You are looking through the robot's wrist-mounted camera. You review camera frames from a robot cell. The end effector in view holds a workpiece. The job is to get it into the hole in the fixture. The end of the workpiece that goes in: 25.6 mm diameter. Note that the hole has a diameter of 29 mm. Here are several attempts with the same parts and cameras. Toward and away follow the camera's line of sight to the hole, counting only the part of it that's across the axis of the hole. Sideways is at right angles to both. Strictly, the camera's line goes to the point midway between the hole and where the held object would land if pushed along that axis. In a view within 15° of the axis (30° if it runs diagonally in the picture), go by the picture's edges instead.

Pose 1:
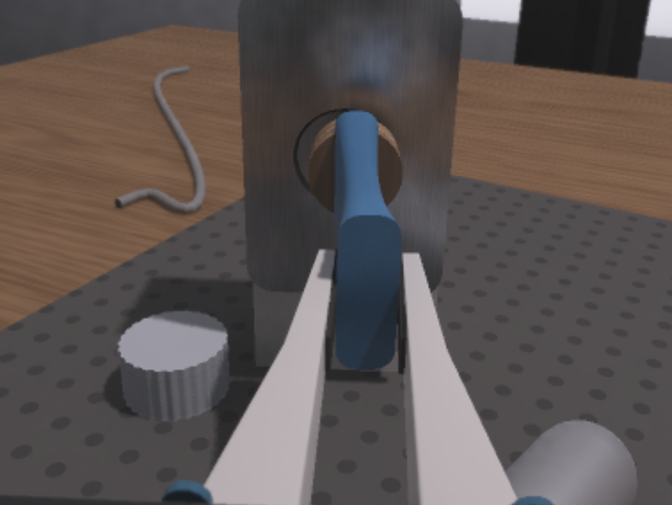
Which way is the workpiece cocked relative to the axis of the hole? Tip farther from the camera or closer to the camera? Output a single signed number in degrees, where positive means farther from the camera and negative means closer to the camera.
+1
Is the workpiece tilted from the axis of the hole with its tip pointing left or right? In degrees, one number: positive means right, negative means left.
-4
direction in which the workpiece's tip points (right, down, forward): [-0.04, -0.39, 0.92]
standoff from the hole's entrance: 7.3 mm

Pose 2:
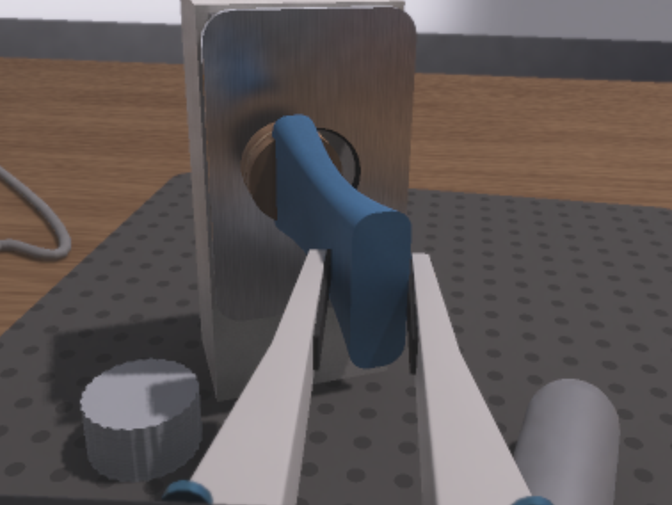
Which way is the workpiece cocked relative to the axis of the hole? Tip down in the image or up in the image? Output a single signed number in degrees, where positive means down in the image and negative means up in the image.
0
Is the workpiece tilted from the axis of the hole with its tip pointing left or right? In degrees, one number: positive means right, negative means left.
0
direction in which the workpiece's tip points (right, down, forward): [-0.32, -0.36, 0.88]
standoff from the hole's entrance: 8.4 mm

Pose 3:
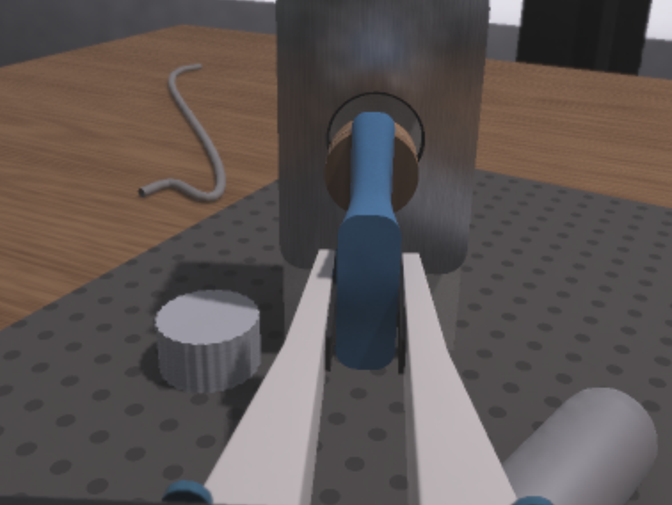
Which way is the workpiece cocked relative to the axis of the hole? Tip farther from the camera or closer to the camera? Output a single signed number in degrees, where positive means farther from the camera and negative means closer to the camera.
0
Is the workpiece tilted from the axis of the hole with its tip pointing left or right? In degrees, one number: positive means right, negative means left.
0
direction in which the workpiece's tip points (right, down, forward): [0.03, -0.38, 0.92]
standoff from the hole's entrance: 19.3 mm

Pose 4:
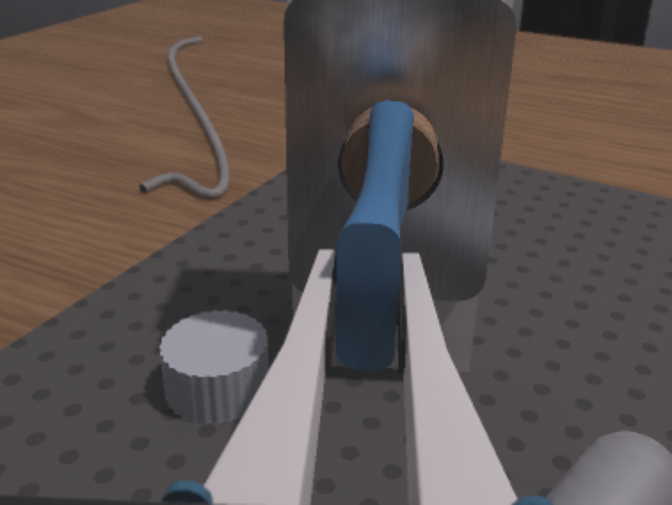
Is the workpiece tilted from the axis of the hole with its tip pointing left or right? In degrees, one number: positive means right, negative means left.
+4
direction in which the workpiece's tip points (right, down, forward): [0.10, -0.44, 0.89]
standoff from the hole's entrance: 3.0 mm

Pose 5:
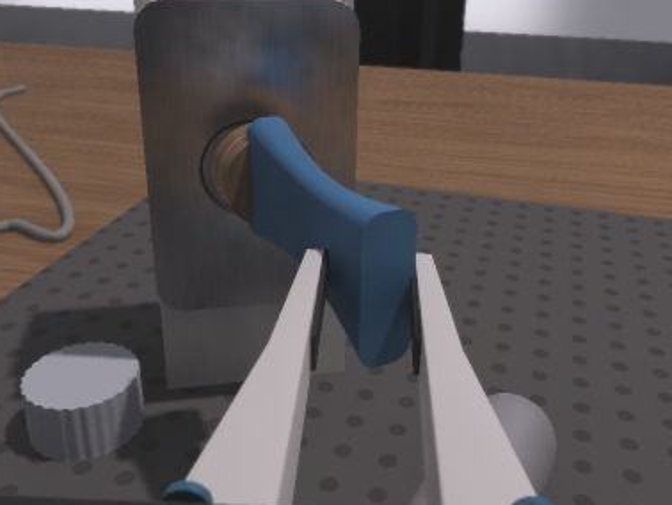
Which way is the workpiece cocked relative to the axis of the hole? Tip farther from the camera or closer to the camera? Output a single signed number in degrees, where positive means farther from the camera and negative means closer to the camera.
-2
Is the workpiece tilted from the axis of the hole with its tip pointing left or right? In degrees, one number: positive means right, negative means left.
-14
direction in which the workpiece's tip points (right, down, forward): [-0.44, -0.35, 0.83]
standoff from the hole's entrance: 13.5 mm

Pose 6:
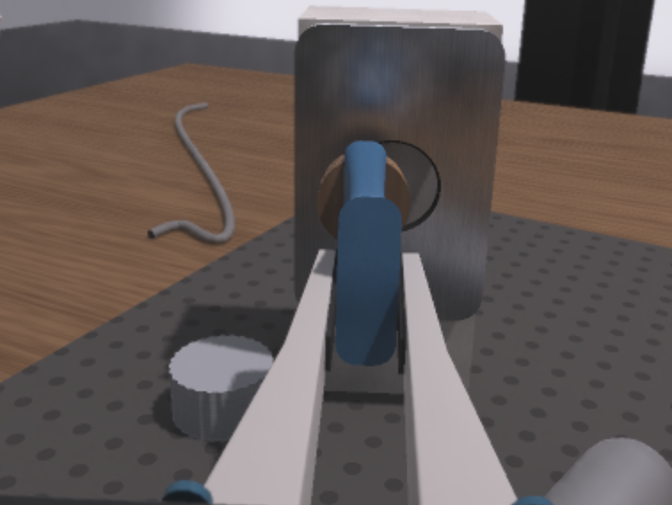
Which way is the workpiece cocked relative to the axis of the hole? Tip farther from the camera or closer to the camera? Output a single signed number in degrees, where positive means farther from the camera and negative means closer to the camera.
+7
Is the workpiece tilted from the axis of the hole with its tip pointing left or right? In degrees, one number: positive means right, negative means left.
-2
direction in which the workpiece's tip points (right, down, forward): [-0.01, -0.23, 0.97]
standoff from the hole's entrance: 16.1 mm

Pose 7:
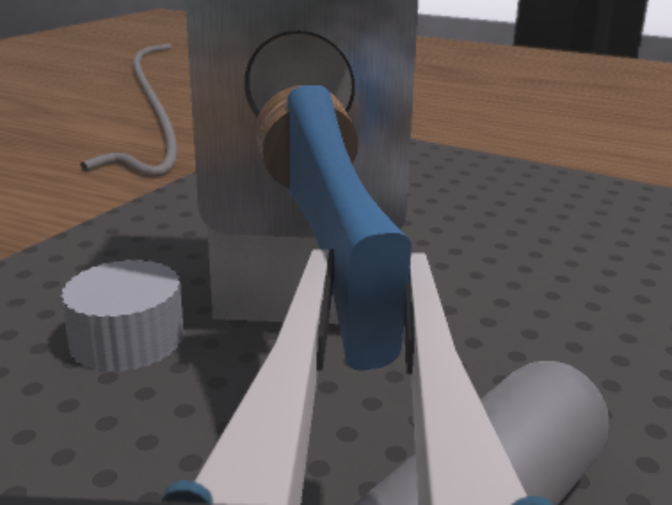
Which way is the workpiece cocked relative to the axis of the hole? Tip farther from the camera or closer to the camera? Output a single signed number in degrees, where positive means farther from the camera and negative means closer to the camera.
-3
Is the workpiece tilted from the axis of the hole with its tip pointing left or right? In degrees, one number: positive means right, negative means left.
-19
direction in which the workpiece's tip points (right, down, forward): [-0.25, -0.52, 0.81]
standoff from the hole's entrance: 4.9 mm

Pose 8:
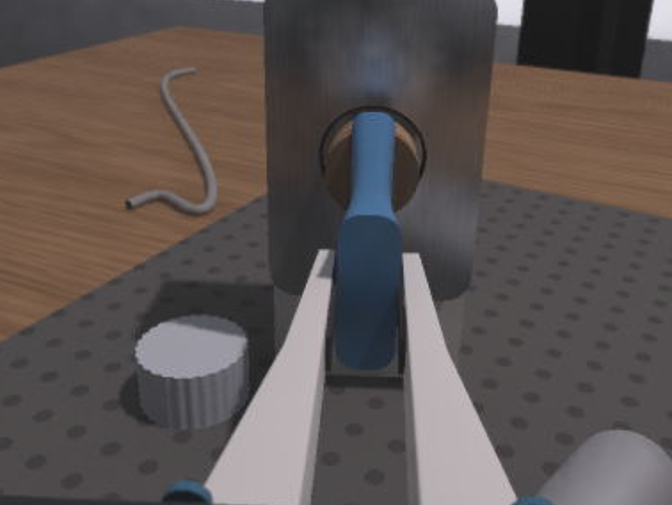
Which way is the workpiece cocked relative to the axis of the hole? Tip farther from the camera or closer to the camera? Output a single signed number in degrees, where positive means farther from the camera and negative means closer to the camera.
0
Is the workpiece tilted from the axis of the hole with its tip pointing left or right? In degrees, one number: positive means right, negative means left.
0
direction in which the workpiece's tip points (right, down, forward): [0.03, -0.39, 0.92]
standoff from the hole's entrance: 0.2 mm
